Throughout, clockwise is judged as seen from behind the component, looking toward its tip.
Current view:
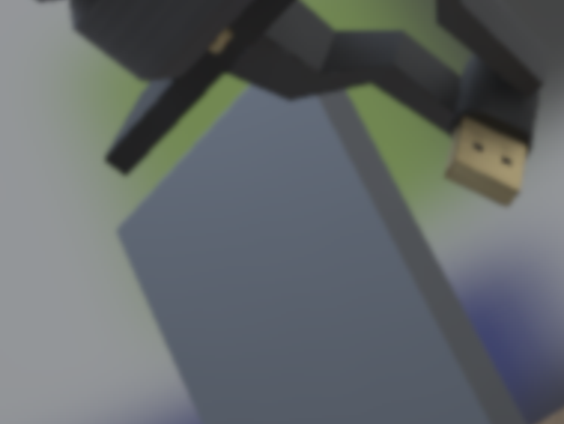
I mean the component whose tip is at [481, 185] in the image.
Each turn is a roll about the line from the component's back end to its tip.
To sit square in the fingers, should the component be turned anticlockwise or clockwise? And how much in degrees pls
Anticlockwise, 15°
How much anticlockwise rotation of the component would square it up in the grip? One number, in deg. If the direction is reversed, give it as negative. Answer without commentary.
15
